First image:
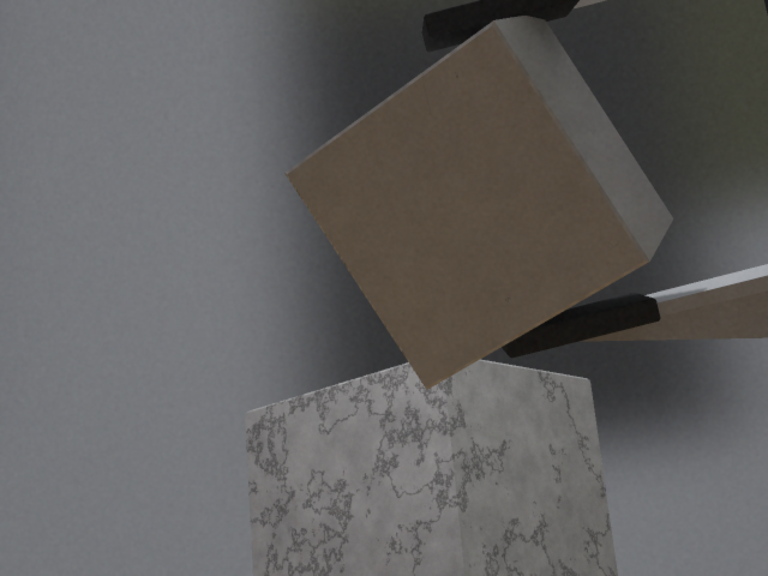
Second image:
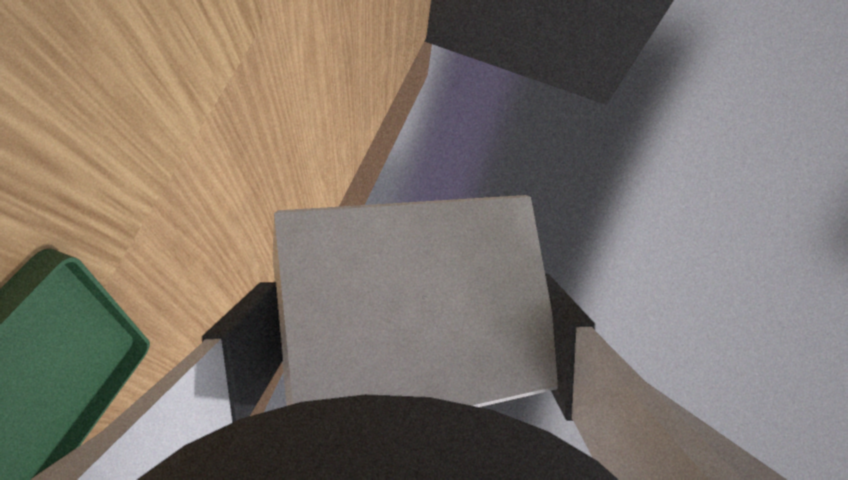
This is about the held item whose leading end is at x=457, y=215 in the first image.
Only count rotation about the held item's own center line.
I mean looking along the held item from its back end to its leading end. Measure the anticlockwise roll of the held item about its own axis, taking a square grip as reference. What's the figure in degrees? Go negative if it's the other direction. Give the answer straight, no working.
-18

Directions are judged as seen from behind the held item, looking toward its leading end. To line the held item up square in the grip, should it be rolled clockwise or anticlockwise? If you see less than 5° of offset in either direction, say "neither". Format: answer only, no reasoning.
anticlockwise

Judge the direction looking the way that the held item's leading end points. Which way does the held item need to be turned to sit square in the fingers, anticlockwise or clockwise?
anticlockwise
